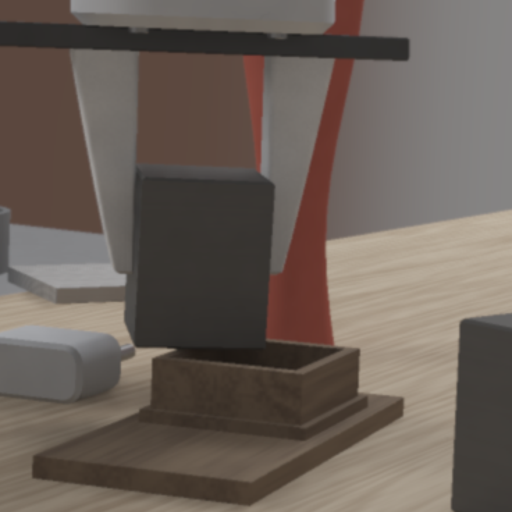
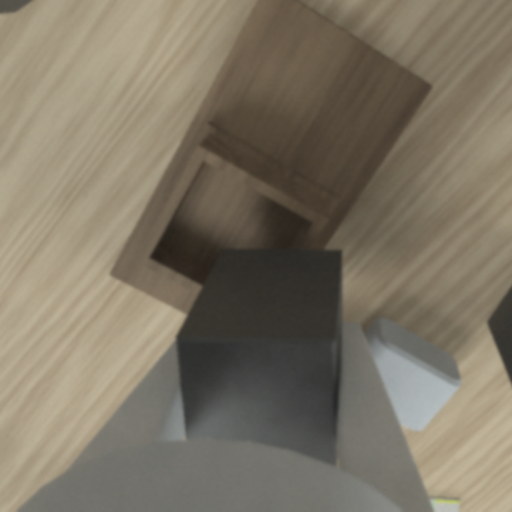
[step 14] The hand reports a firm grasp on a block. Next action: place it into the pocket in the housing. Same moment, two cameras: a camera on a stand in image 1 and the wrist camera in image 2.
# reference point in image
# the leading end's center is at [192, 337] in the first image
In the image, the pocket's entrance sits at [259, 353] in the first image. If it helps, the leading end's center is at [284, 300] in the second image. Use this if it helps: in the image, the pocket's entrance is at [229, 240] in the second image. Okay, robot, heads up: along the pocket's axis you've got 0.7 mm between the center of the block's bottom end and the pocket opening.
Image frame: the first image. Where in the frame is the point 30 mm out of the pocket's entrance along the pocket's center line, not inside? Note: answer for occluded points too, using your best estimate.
[263, 232]

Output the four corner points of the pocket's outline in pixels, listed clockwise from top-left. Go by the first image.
[168, 357], [225, 336], [345, 349], [295, 370]

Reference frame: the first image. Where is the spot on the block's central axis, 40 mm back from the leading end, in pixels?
[201, 181]

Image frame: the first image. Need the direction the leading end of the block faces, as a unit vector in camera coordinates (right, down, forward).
[-0.07, 0.99, 0.11]

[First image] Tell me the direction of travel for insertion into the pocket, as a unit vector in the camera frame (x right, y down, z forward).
[-0.05, 0.99, 0.09]

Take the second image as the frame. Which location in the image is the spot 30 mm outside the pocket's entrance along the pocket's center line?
[202, 300]

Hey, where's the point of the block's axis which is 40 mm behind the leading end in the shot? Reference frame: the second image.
[260, 400]

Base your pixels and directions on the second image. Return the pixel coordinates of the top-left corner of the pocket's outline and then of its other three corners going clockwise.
[203, 160], [313, 222], [254, 313], [148, 258]

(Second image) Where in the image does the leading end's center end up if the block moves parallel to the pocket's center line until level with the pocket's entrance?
[285, 299]

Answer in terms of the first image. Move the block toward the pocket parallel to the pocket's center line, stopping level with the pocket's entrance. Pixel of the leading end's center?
[192, 340]

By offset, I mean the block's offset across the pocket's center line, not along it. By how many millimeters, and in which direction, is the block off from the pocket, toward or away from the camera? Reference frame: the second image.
12.6 mm away from the camera

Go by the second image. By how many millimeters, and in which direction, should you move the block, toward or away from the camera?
12.6 mm toward the camera

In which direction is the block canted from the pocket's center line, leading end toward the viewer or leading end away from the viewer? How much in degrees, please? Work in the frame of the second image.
Away, 1°

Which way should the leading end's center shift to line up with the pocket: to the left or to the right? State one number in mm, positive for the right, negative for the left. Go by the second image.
-19.3

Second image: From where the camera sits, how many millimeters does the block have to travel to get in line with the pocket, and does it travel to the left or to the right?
19.3 mm, to the left

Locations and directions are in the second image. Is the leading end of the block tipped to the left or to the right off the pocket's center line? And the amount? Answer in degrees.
Right, 1°

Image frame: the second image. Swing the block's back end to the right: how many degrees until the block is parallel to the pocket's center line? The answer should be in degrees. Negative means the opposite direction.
1

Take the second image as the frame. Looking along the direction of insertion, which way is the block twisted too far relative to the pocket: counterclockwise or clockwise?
counterclockwise

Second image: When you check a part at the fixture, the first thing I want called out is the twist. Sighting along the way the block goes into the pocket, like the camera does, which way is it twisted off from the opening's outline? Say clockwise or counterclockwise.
counterclockwise
